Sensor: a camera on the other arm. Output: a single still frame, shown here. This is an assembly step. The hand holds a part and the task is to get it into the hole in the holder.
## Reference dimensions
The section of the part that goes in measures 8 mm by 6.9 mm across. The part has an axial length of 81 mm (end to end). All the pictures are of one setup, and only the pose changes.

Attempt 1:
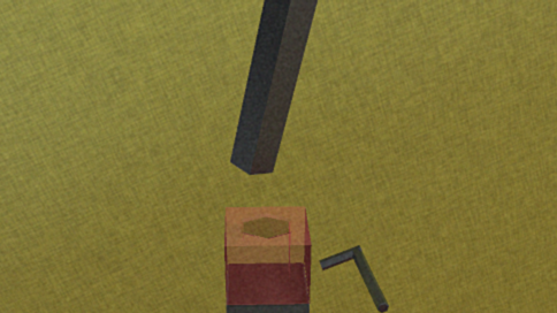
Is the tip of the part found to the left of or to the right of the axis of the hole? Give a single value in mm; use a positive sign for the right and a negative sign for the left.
-2
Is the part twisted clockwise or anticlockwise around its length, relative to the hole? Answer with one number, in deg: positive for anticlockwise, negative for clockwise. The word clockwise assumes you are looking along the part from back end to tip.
-7
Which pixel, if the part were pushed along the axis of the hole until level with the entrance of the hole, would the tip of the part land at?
[253, 221]

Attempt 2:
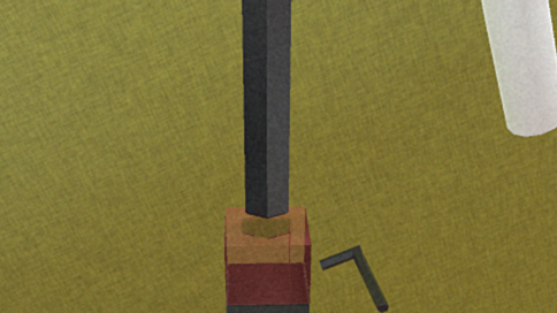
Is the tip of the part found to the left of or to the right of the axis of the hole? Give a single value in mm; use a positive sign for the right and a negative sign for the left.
0
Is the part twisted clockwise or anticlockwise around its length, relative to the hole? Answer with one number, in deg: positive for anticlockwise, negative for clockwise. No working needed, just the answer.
0
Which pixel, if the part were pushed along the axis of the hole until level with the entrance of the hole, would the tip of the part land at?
[266, 225]

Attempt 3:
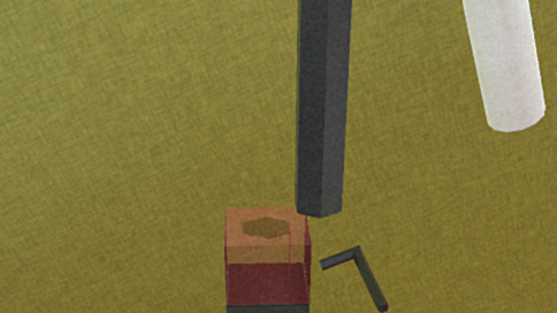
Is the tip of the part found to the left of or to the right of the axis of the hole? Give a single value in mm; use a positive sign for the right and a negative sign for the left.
8
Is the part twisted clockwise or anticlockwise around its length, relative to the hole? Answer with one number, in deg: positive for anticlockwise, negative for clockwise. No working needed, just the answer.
3
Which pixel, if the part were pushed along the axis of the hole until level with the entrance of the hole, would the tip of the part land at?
[316, 237]

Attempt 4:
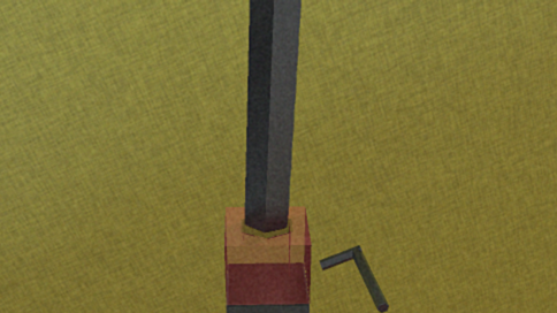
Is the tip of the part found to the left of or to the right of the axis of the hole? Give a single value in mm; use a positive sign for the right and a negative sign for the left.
0
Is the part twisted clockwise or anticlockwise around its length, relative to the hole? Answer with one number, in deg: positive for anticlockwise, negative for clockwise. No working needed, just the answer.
-6
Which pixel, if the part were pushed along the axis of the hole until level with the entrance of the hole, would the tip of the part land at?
[266, 224]

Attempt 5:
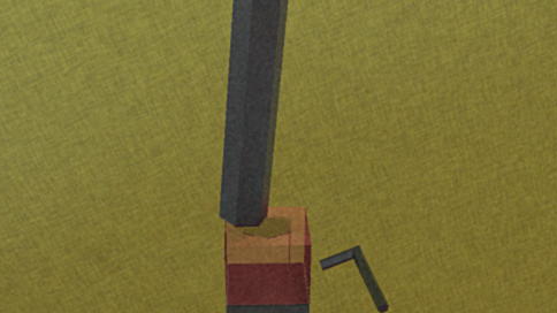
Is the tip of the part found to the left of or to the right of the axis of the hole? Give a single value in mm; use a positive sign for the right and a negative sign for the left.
-4
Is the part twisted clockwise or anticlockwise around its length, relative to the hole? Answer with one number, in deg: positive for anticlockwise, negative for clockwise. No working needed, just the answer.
-19
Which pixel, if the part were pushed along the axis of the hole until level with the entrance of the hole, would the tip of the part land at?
[243, 226]

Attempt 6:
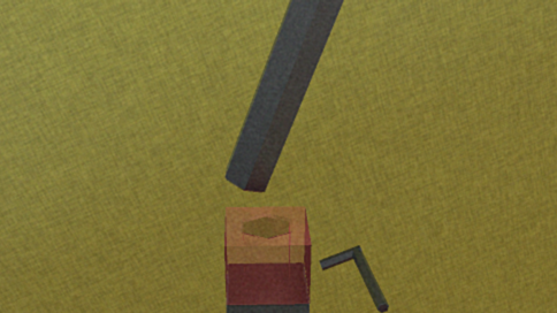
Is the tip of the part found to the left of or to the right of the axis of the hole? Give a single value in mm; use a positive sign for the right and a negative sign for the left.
-4
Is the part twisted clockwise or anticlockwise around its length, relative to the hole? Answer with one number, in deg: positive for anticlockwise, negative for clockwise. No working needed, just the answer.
-2
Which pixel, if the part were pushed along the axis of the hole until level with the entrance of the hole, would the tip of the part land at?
[245, 213]
